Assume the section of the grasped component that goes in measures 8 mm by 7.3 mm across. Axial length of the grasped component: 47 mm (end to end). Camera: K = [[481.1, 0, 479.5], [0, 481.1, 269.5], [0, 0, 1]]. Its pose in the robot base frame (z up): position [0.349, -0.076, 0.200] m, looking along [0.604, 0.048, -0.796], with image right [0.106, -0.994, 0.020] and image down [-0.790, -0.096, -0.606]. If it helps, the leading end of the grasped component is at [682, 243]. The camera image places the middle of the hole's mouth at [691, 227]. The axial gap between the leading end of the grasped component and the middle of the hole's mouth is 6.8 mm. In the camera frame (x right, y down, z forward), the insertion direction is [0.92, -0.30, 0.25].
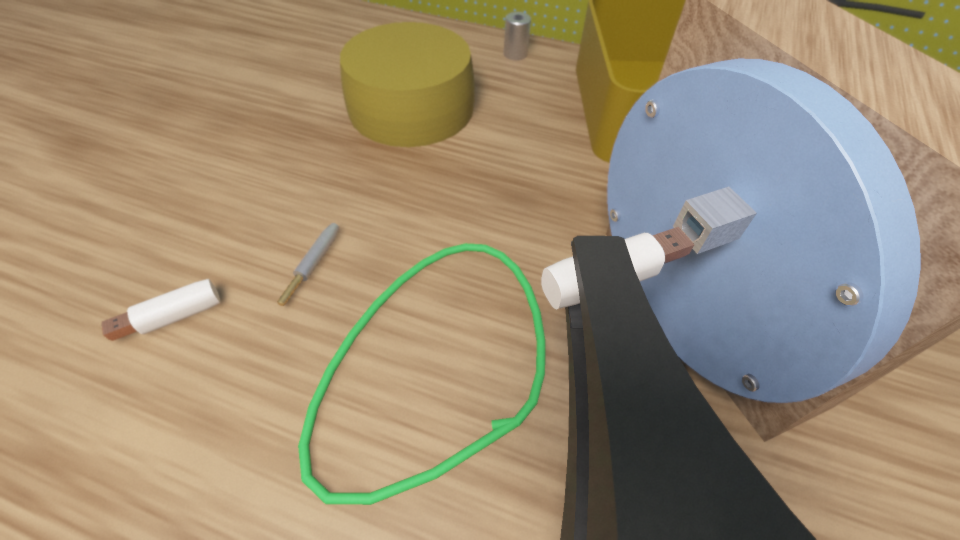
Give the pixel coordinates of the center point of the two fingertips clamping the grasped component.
[590, 256]
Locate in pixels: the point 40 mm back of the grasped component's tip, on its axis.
[571, 281]
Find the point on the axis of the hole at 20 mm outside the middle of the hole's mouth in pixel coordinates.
[639, 244]
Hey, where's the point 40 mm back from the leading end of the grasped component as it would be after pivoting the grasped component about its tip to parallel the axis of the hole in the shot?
[571, 281]
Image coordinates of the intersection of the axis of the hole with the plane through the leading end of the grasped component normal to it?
[674, 233]
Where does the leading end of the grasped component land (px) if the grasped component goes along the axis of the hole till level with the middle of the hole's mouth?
[700, 236]
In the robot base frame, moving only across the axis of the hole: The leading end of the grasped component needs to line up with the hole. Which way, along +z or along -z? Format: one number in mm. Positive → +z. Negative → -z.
0
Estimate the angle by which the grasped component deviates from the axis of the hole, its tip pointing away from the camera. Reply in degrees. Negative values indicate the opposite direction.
0
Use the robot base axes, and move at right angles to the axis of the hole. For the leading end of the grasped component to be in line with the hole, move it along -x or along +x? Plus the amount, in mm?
+x, 4 mm
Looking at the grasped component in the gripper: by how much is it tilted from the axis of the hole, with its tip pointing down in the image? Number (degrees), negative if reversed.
0
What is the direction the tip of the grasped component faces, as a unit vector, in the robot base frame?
[0.48, -0.88, 0.00]
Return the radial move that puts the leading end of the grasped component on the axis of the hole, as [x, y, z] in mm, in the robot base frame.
[3.8, 2.1, 0.1]
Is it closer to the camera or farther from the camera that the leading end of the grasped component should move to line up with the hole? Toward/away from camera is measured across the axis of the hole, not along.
farther
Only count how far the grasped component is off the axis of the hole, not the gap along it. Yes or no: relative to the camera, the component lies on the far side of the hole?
No
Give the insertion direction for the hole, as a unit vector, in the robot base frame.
[0.48, -0.88, 0.00]
